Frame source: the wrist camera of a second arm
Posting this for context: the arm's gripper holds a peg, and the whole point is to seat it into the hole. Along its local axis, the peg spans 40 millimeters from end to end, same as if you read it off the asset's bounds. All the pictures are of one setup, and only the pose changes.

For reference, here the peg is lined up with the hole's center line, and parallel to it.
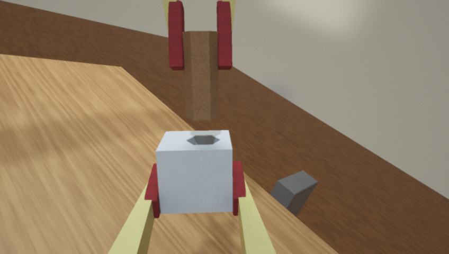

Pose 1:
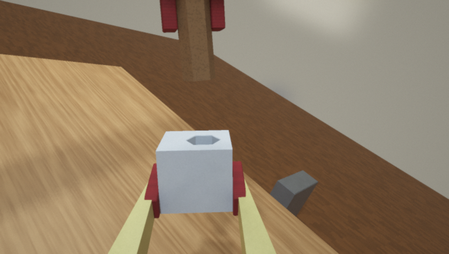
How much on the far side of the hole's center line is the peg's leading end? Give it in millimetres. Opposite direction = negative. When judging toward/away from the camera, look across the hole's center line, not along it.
6.2

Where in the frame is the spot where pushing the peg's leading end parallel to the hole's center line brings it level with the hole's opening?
(201, 136)

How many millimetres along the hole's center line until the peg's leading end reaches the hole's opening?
29.5 mm

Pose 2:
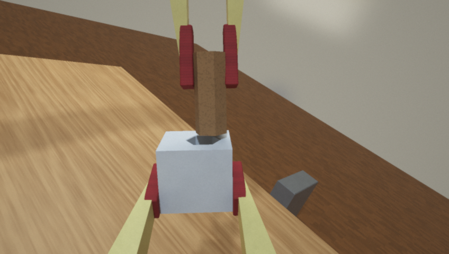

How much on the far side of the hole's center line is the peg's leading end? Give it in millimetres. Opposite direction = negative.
2.7

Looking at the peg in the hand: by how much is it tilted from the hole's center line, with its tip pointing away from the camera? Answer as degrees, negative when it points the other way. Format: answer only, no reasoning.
-6

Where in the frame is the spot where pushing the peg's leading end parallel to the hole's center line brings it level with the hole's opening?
(211, 137)

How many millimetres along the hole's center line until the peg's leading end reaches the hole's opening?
2.6 mm
